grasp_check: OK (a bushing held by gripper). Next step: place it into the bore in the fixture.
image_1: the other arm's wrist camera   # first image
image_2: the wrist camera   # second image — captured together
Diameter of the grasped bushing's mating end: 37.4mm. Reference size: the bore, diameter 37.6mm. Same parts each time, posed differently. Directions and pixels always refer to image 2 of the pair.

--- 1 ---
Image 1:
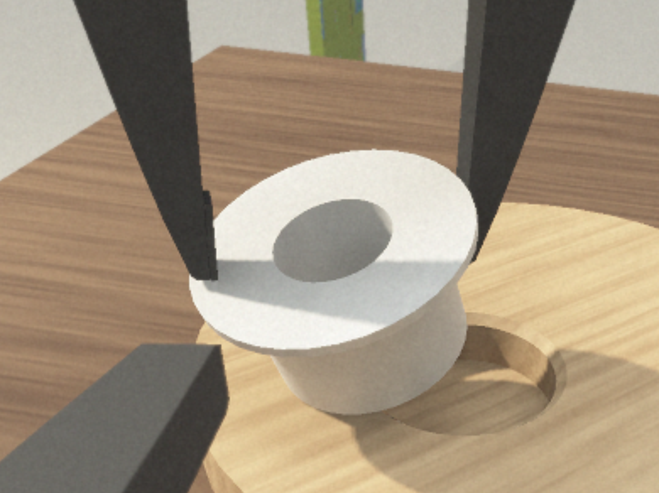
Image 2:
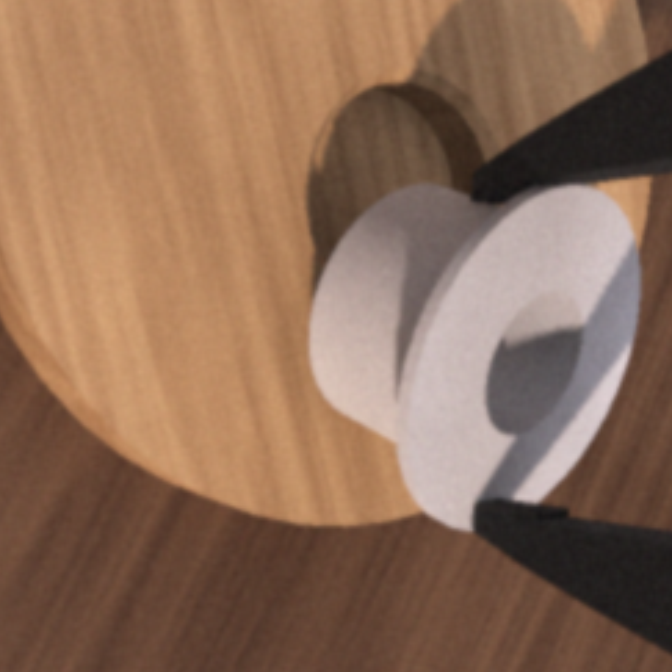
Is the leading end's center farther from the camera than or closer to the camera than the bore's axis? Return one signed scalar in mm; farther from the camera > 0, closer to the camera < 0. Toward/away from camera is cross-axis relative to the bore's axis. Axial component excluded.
-7
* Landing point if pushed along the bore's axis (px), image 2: [377, 302]

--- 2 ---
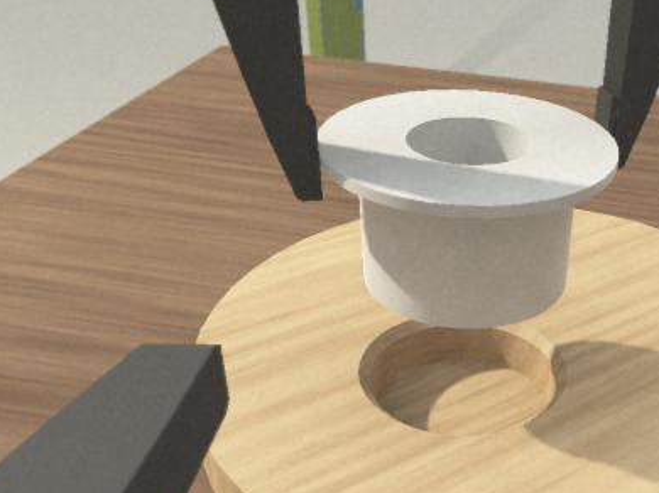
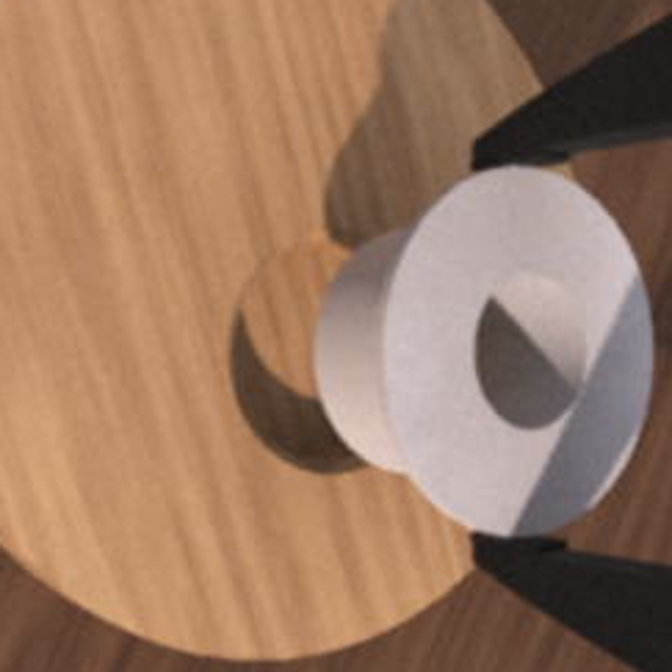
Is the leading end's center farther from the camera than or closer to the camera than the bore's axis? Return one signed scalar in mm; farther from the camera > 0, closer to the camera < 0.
0
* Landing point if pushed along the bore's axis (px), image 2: [336, 351]
